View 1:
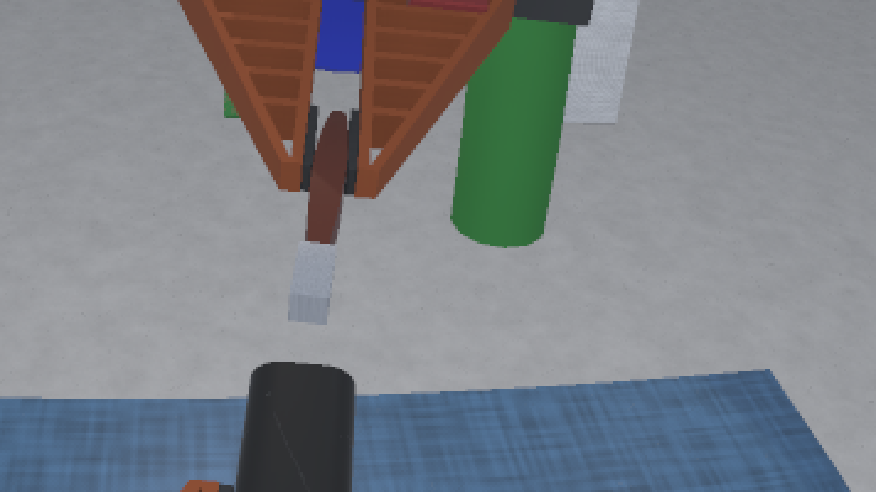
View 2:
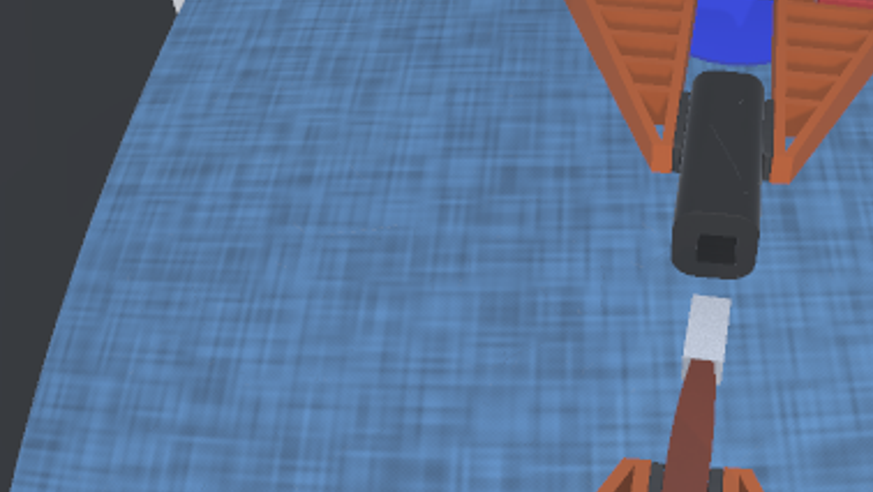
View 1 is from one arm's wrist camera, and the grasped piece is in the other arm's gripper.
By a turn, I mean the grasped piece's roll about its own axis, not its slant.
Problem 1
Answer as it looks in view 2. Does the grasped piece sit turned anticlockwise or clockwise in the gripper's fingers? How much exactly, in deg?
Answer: 0.0 deg
